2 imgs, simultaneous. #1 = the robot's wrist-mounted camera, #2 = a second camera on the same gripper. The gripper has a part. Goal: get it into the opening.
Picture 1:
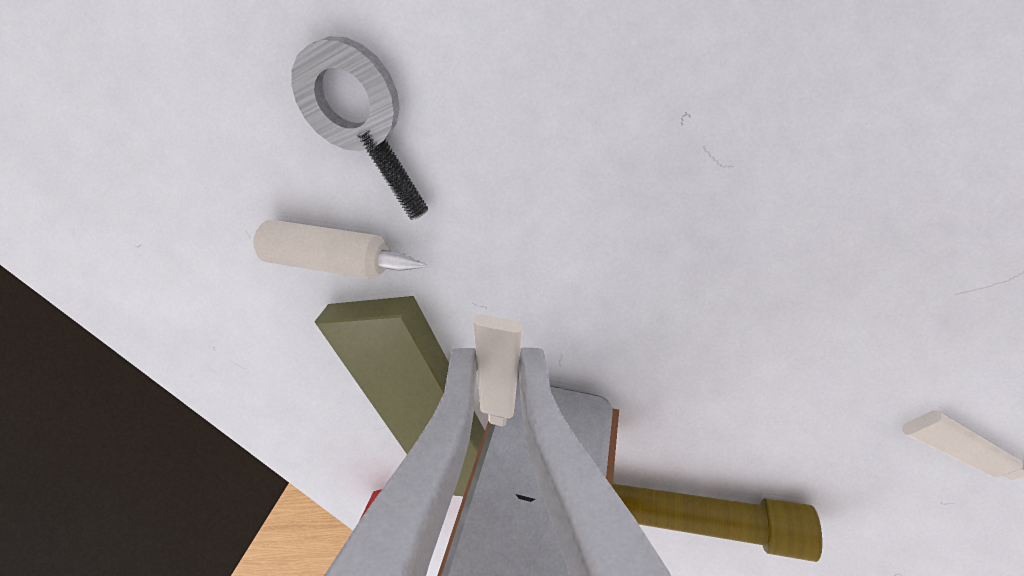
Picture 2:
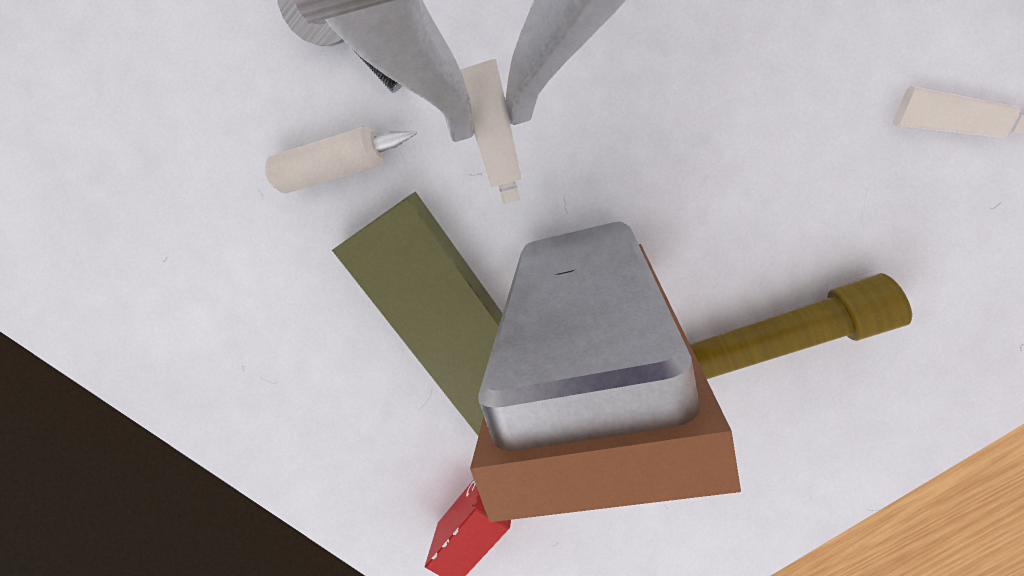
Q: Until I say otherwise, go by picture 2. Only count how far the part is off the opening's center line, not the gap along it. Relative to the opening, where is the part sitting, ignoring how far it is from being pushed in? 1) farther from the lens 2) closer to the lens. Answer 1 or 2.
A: 1
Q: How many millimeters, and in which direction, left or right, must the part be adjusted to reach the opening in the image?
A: 8.7 mm, right
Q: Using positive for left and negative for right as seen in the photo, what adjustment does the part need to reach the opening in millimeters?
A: -8.7 mm
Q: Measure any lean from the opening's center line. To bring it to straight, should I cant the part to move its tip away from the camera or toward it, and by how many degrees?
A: Tip away from the camera, 3°
